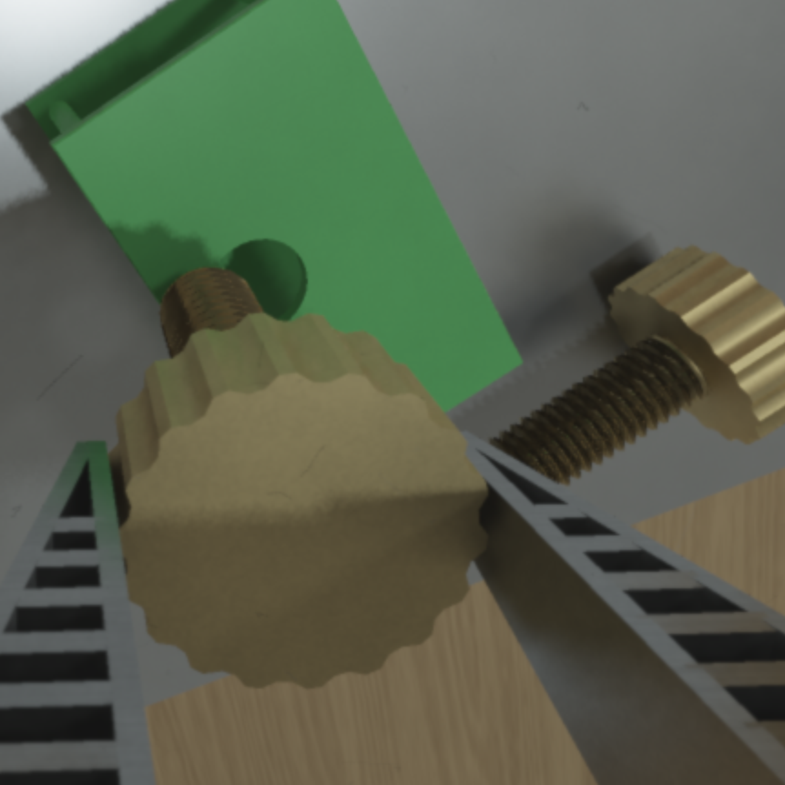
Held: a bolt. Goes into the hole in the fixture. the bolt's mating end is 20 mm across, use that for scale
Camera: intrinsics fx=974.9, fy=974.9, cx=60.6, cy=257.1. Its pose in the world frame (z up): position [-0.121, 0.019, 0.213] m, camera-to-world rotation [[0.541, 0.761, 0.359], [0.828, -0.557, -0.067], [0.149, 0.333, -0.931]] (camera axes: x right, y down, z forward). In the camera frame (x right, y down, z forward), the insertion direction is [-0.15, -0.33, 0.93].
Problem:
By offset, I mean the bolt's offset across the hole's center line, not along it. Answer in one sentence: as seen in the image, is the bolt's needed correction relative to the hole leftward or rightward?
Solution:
Its needed correction is rightward.

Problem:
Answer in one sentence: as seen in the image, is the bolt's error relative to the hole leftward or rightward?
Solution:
Its error is leftward.

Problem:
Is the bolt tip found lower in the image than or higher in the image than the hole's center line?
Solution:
Lower

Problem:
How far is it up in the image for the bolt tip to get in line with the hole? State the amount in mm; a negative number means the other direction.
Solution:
3

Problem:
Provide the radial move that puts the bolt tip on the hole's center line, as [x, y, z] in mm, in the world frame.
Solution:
[3.9, 11.4, 0.0]

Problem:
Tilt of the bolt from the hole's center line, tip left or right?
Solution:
Right

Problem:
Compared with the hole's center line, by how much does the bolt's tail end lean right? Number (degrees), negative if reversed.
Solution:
-8

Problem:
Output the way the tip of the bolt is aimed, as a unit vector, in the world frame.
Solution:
[0.08, 0.11, -0.99]

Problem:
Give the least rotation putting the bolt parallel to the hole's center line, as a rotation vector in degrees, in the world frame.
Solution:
[-6, 4, 0]

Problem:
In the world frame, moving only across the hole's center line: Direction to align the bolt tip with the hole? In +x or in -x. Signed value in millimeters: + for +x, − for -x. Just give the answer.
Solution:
4
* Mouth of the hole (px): [258, 287]
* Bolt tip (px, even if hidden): [206, 310]
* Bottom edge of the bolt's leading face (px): [204, 351]
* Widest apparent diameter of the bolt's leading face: 90 px
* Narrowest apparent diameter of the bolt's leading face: 81 px
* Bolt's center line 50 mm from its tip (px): [258, 435]
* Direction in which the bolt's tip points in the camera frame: [-0.02, -0.33, 0.94]
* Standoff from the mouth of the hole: 3 mm
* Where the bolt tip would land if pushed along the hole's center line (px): [202, 304]
